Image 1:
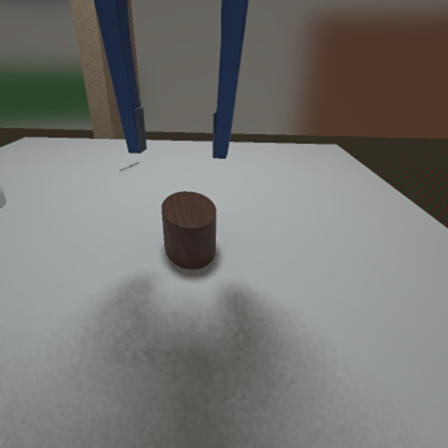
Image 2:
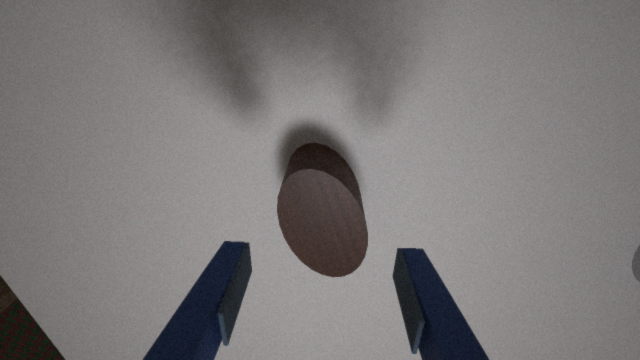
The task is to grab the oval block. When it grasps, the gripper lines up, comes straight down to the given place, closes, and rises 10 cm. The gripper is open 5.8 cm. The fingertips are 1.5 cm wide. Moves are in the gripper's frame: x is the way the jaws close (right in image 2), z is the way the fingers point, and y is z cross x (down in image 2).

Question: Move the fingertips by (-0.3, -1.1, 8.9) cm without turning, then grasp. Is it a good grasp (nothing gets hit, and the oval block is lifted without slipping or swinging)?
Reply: No.

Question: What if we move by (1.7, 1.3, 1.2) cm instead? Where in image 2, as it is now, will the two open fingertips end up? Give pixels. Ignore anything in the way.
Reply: (295, 261) and (422, 266)

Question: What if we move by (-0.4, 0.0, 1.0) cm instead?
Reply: (248, 240) and (381, 245)

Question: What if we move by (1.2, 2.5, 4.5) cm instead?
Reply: (293, 238) and (394, 242)

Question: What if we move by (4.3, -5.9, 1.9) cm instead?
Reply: (364, 104) and (522, 108)
